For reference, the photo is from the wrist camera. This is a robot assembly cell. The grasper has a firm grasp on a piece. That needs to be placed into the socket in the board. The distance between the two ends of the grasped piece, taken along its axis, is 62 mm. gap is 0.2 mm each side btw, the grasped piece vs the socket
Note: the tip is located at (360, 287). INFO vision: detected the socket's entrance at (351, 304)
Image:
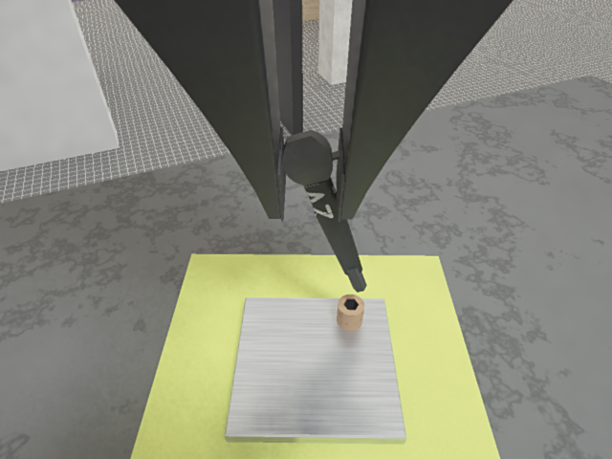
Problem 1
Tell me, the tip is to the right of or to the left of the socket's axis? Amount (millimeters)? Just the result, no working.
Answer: 2 mm right
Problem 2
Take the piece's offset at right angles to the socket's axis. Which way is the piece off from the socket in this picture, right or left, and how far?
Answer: Right, 2 mm
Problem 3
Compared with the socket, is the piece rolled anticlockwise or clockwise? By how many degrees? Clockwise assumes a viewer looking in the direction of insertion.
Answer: 0.0 degrees
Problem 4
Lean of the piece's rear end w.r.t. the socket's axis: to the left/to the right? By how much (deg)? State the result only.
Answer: 18.8 degrees left
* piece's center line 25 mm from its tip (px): (340, 237)
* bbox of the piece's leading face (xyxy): [353, 281, 367, 292]
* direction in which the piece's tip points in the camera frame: [0.33, 0.70, 0.64]
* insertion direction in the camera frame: [0.00, 0.74, 0.68]
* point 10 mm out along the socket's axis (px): (353, 286)
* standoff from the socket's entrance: 10 mm
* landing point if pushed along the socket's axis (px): (357, 305)
